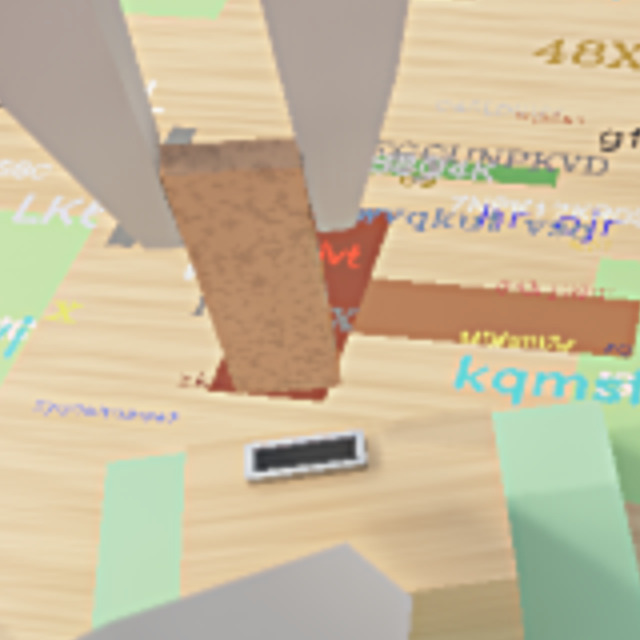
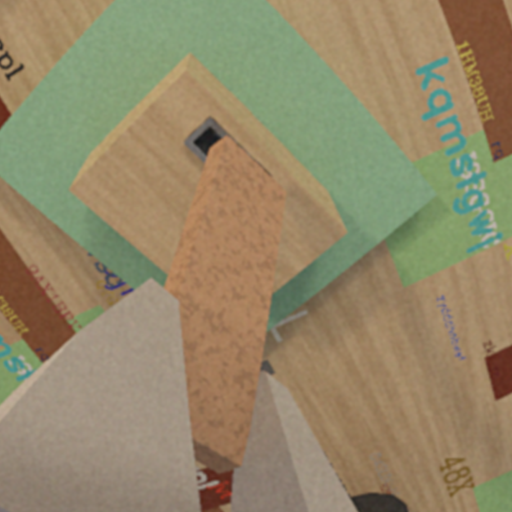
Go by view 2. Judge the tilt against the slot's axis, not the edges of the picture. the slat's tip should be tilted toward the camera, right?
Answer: no

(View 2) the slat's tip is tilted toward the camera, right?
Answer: yes

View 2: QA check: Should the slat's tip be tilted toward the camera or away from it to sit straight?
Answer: The tip should be tilted 14° away from the camera.

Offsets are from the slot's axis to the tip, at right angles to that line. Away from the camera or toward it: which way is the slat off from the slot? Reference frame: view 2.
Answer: toward

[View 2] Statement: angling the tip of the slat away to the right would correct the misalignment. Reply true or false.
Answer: false

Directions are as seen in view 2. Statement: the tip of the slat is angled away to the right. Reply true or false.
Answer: true

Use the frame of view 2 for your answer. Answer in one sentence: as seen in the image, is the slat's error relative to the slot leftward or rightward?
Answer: Its error is rightward.
